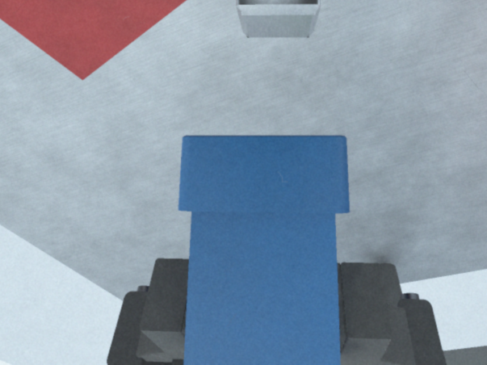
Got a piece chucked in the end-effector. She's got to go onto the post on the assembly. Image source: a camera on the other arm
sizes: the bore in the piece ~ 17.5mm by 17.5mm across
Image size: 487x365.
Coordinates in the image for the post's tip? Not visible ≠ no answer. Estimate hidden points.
[278, 27]
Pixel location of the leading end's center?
[268, 139]
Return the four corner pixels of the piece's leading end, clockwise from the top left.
[179, 135], [348, 135], [331, 143], [214, 143]
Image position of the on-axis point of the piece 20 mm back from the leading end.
[267, 244]
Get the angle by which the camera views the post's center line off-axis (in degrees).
69 deg
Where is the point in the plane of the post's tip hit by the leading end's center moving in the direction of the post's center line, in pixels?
[269, 27]
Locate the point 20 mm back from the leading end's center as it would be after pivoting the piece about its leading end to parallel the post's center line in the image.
[267, 244]
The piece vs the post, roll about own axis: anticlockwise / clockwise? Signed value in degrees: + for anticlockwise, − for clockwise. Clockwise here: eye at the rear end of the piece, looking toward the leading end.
3
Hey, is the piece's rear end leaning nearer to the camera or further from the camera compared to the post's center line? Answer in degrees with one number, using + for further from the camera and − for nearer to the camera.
0
